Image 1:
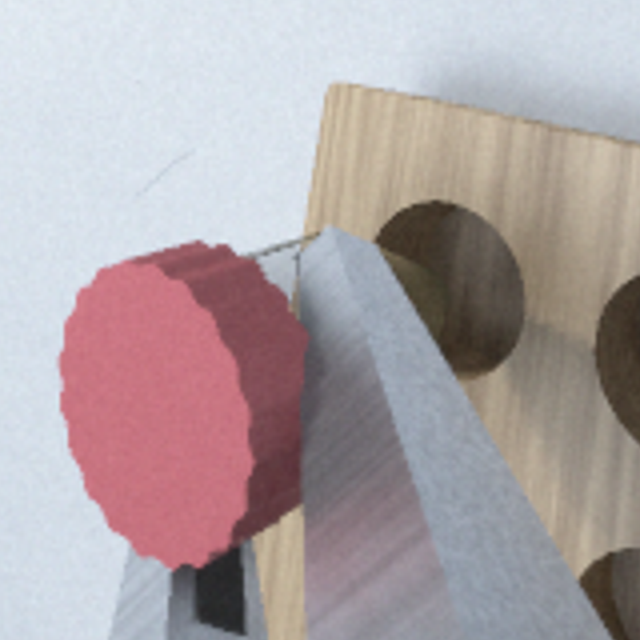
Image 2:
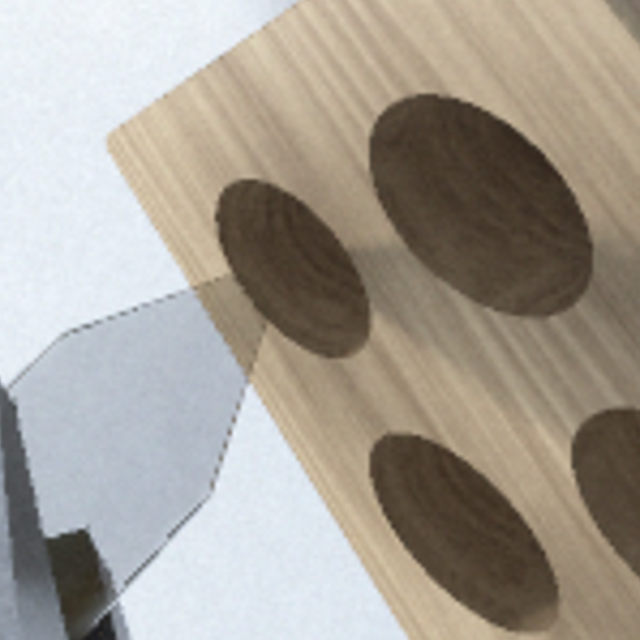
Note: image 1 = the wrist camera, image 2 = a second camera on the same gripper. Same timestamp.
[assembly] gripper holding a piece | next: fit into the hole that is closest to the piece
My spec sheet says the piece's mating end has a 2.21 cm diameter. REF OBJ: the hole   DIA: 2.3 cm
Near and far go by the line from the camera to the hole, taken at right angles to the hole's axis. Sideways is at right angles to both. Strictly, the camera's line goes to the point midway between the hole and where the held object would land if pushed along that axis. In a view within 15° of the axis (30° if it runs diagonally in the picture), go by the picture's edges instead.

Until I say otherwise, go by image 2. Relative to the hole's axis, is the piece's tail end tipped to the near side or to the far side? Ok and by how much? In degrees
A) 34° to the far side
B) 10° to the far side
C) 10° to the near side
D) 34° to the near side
B

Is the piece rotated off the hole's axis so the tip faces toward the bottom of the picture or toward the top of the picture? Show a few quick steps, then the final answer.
Tip at [251, 291]
30 mm back along its center line: [66, 481]
If it were straight, that would be at [48, 434]
The difference has a component of 49.3 px toward the bottom of the picture
At about 10.52 px/mm, that's 49.3 / 10.52 = 4.7 mm
Its tail end leans asin(4.7 / 30) = 9° that way, so its tip points toward the top of the picture
Final answer: Up

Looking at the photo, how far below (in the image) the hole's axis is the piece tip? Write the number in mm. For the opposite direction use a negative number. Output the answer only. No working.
-0.2
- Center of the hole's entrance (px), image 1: [442, 289]
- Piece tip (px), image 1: [432, 292]
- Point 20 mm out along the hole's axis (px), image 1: [384, 300]
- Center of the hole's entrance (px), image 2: [288, 268]
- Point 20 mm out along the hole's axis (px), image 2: [164, 355]
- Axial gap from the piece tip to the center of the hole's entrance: 6.7 mm
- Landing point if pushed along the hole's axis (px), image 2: [291, 263]
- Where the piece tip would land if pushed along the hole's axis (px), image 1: [450, 288]
